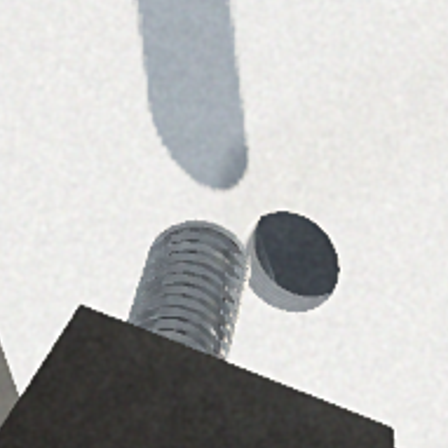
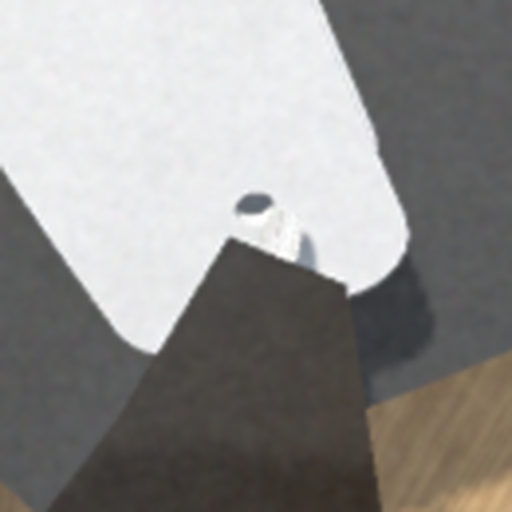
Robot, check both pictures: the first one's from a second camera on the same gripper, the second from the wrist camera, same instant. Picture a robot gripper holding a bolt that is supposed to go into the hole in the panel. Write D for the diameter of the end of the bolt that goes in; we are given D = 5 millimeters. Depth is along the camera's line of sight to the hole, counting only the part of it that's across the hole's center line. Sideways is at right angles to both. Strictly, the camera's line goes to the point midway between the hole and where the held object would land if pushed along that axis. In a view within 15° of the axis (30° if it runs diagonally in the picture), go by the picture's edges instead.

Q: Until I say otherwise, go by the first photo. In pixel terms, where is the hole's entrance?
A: [288, 262]
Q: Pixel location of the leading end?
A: [200, 262]
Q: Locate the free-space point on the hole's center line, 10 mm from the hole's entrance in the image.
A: [203, 347]
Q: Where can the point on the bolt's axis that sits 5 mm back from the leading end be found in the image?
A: [183, 319]
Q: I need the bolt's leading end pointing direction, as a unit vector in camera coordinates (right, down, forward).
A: [0.00, -0.39, 0.92]
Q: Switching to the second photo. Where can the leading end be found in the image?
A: [284, 225]
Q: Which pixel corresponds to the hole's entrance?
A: [255, 208]
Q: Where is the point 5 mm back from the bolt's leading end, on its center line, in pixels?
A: [278, 246]
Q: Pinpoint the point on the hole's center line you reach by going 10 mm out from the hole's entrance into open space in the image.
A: [264, 260]
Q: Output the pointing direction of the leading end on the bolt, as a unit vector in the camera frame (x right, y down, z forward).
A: [0.00, -0.39, 0.92]
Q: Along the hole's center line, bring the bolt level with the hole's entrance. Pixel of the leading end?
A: [281, 210]
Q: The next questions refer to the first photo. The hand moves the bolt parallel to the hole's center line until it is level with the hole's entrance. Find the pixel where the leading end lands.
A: [225, 239]
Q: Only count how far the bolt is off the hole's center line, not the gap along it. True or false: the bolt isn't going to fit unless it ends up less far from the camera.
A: True
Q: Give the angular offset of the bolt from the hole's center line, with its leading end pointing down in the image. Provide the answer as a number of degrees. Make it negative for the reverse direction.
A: -16
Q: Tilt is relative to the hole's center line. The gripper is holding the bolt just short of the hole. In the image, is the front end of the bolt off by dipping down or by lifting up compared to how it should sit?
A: up
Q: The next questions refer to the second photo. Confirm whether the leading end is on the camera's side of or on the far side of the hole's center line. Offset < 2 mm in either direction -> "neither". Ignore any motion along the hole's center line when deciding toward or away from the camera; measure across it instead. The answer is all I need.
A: neither
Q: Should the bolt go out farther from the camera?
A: No
